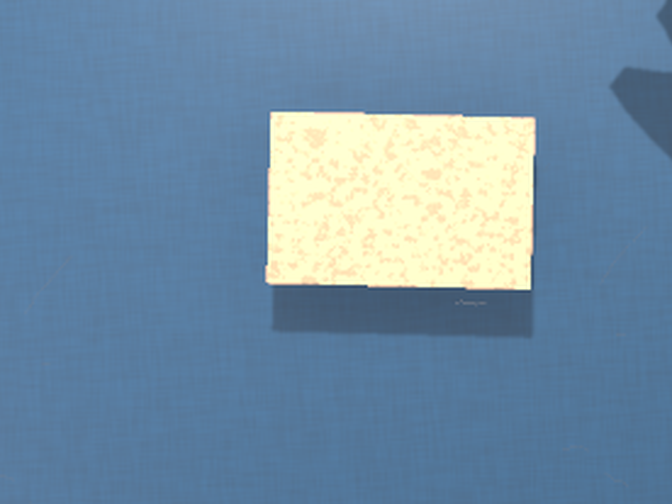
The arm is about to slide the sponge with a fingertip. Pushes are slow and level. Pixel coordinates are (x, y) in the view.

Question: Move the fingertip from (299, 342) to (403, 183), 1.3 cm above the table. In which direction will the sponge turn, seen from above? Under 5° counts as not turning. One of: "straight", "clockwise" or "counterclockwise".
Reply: clockwise
